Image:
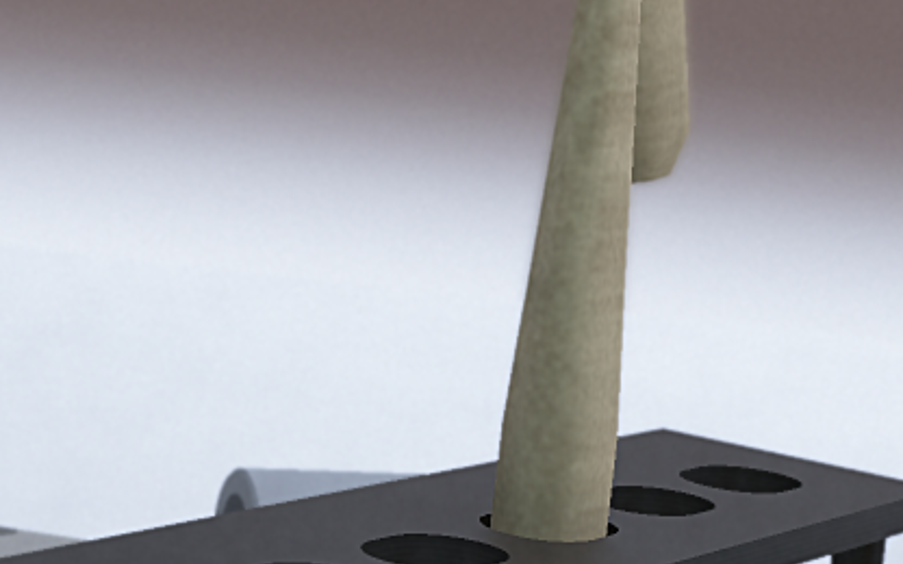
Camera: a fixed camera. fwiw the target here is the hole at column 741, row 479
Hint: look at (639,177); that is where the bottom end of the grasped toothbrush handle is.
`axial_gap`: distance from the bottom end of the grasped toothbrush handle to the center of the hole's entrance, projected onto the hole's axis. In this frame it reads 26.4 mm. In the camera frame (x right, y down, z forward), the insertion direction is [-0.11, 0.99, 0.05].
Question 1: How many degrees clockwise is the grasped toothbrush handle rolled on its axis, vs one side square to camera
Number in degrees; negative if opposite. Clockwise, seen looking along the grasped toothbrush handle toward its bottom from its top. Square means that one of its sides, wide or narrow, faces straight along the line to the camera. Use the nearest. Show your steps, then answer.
Across its bottom, its midline runs from (618,175) to (661,178)
Square to the camera, that would run from (614,178) to (666,176)
So it's rolled about 34° clockwise
Answer: +34

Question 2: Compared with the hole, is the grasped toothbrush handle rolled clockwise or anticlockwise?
Clockwise

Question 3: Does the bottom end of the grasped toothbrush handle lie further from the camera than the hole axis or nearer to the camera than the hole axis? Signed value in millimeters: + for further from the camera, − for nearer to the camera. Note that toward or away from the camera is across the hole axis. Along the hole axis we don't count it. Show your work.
Bottom at (639,177), hole at (741,479)
Gap along the axis ≈ 26.4 mm
Pushed straight in, it lands at (608,449)
Its miss has a component of 11.7 px further from the camera
Scale that way ≈ 1.9 px/mm
Offset = 11.7 / 1.9 = 6.2 mm
Answer: +6.2

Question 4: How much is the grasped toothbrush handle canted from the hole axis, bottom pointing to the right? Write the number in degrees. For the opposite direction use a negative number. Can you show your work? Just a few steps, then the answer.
Bottom at (639,177)
10 mm back along its center line: (635,73)
If it were straight, that would be at (651,72)
The difference has a component of 16.3 px to the left
At about 10.59 px/mm, that's 16.3 / 10.59 = 1.5 mm
Its top leans asin(1.5 / 10) = 9° that way, so its bottom points to the right
Answer: +9

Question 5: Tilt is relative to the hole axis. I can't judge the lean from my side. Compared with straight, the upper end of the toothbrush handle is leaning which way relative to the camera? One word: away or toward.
toward

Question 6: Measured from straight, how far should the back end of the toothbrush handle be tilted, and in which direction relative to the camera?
6°, away from the camera

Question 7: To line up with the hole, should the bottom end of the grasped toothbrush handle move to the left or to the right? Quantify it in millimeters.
Right, 12.6 mm

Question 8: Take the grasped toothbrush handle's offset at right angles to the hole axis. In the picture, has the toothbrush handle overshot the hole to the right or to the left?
It has overshot to the left.

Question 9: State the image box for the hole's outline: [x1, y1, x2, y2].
[679, 465, 802, 493]

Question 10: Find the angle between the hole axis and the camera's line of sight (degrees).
80 degrees

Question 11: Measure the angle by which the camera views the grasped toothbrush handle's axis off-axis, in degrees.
79 degrees

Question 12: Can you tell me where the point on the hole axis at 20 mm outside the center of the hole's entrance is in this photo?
(765,267)
